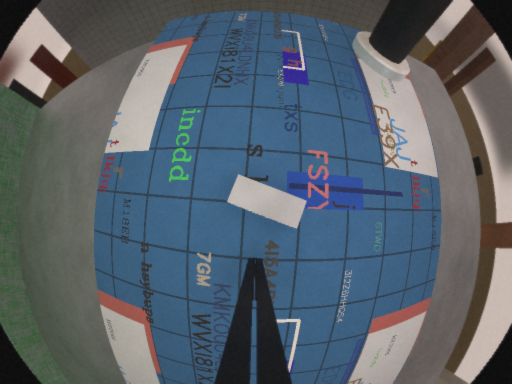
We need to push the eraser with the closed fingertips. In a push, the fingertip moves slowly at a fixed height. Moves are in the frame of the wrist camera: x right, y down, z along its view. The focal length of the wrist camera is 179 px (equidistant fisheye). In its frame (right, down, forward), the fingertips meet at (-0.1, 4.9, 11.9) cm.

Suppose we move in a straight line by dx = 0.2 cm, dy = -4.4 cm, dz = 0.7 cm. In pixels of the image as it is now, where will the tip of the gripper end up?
(258, 198)

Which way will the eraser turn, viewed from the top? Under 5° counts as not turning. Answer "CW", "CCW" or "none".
CW
